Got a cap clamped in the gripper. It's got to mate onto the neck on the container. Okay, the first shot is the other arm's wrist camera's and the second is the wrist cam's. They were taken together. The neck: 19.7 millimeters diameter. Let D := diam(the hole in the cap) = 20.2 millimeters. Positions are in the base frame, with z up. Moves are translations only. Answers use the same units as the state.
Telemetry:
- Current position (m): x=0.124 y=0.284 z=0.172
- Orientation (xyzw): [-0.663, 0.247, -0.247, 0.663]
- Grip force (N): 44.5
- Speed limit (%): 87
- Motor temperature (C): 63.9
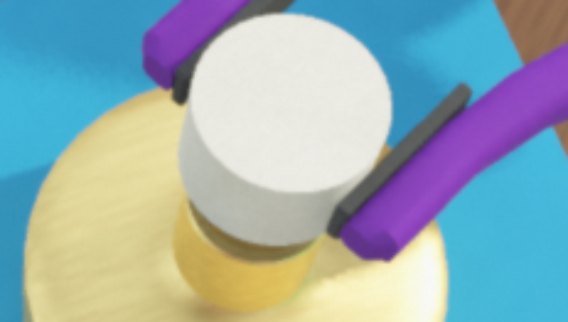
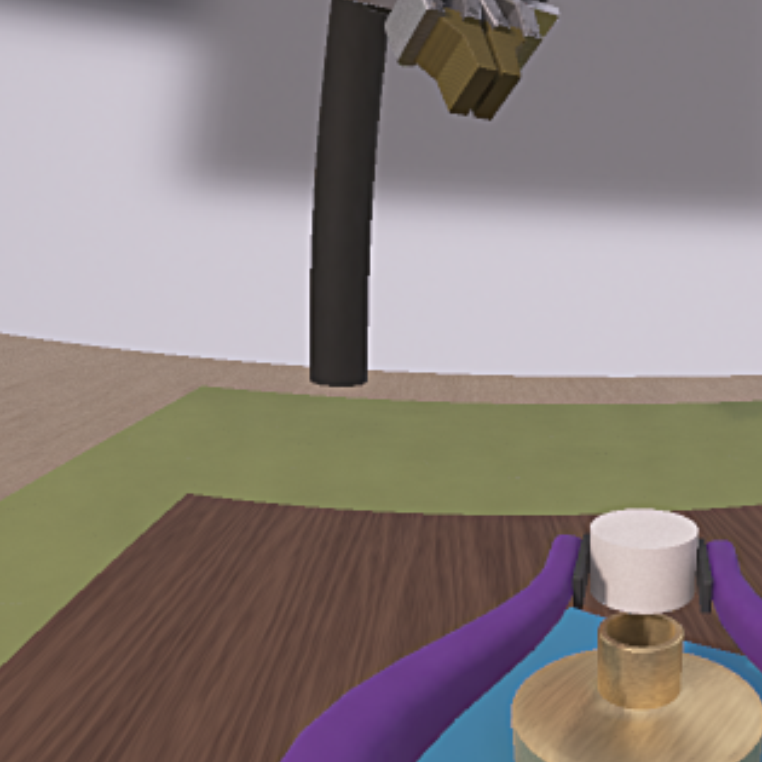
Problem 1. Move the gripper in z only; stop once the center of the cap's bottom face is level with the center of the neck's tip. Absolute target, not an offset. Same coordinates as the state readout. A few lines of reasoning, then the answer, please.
Now at x=0.124 y=0.284 z=0.172
Move by x=0.000 y=0.000 z=-0.011
x: 0.124 + 0.000 = 0.124
y: 0.284 + 0.000 = 0.284
z: 0.172 - 0.011 = 0.161
So: x=0.124 y=0.284 z=0.161
